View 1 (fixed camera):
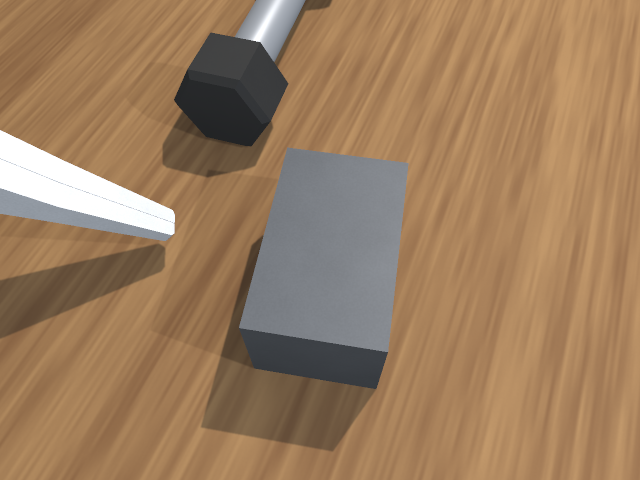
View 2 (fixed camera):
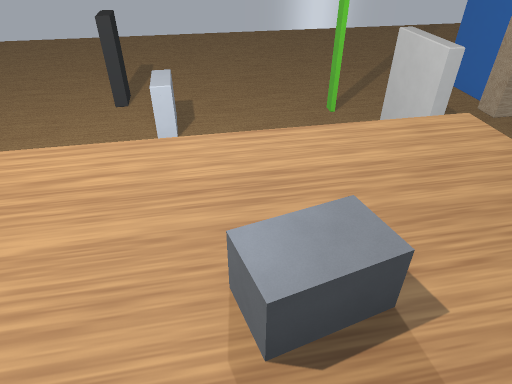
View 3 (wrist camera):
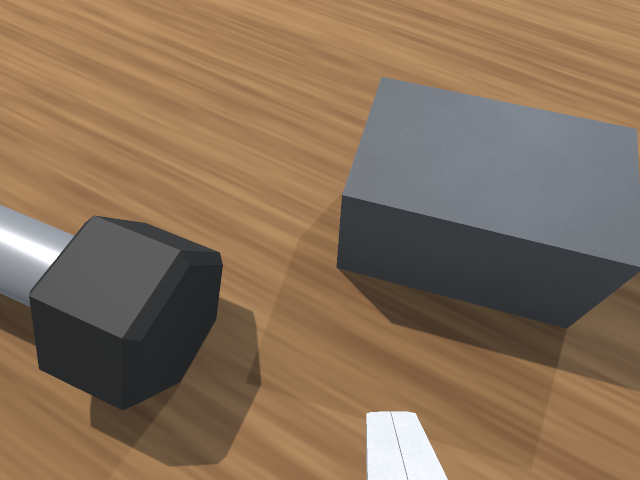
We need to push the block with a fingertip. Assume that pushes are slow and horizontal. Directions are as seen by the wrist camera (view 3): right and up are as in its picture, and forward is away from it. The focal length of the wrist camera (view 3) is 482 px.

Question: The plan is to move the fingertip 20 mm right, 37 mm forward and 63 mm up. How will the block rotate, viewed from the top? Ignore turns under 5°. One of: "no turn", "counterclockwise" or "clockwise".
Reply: clockwise

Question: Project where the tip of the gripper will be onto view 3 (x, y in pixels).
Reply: (430, 200)

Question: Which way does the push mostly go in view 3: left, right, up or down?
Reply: up

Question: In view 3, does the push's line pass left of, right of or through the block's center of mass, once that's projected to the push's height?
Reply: Left of it
